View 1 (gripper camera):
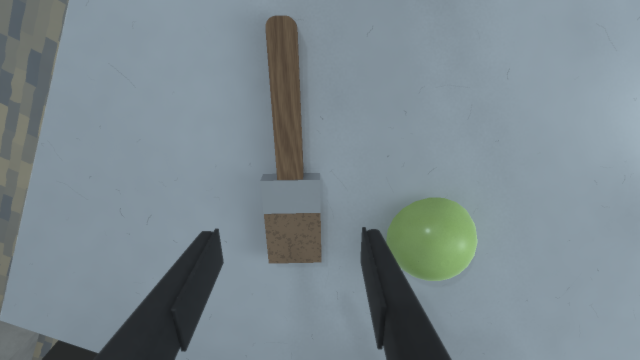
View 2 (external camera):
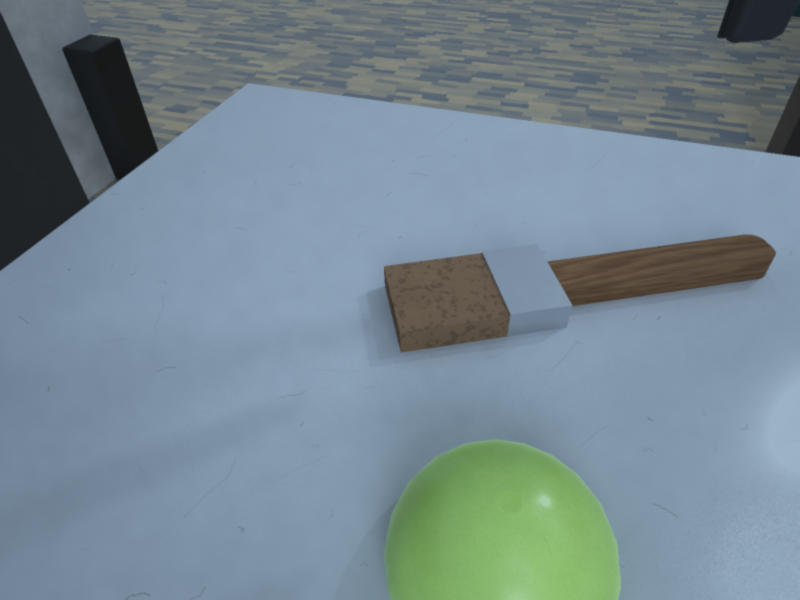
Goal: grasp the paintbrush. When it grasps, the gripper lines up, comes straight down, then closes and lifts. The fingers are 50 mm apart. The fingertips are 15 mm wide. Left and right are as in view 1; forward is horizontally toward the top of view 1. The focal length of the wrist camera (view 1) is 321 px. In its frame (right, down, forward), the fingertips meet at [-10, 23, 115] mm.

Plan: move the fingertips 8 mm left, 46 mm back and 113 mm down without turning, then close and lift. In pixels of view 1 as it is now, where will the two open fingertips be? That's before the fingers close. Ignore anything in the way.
[259, 208] and [327, 208]

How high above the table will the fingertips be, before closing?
8 mm

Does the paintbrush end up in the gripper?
Yes.

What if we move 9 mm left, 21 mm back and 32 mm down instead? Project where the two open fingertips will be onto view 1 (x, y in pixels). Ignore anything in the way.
[226, 242] and [331, 241]

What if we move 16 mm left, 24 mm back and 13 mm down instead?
[200, 275] and [317, 274]

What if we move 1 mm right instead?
[225, 245] and [364, 244]

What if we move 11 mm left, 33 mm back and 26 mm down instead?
[221, 272] and [326, 271]

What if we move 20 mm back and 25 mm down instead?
[241, 250] and [352, 249]

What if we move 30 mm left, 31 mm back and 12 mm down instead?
[167, 289] and [283, 288]

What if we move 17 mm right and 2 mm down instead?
[270, 242] and [408, 241]

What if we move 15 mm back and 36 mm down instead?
[246, 228] and [350, 227]
